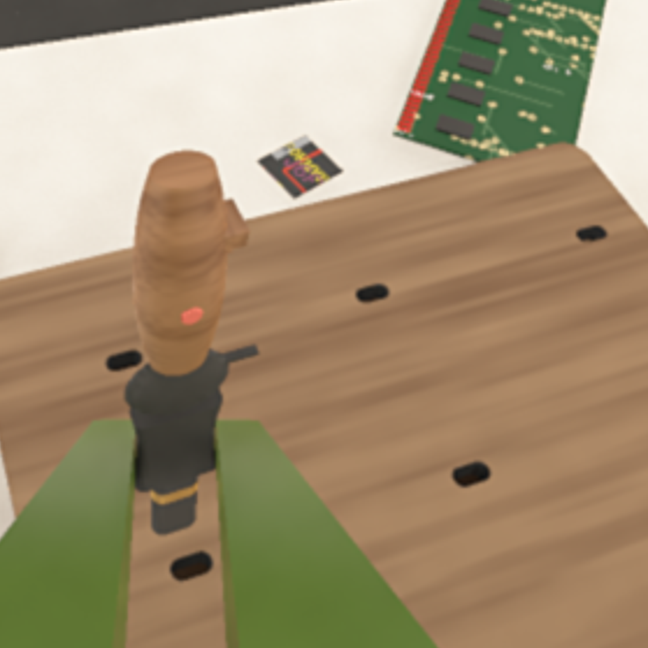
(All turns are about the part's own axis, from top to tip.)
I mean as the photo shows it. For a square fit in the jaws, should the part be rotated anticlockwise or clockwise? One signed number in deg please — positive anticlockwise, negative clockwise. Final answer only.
-19
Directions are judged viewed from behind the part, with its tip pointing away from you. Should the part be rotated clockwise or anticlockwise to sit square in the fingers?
clockwise
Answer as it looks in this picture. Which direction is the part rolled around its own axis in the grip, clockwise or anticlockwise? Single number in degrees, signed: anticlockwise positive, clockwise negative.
19
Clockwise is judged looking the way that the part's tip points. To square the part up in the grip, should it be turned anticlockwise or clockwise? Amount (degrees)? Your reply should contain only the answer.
clockwise, 19°
